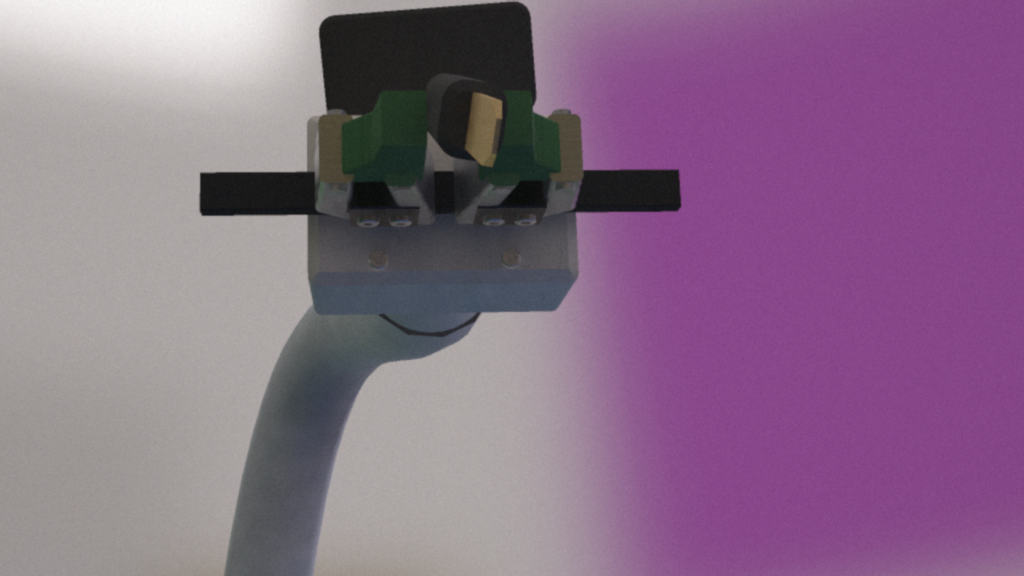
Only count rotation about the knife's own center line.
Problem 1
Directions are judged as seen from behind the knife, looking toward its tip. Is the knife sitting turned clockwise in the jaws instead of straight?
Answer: No
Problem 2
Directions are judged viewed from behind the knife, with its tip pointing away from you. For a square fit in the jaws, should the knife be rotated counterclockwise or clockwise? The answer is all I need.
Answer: Clockwise
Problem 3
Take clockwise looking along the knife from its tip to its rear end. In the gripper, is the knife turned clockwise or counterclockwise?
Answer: Clockwise
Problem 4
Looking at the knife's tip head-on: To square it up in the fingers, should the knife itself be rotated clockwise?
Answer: No
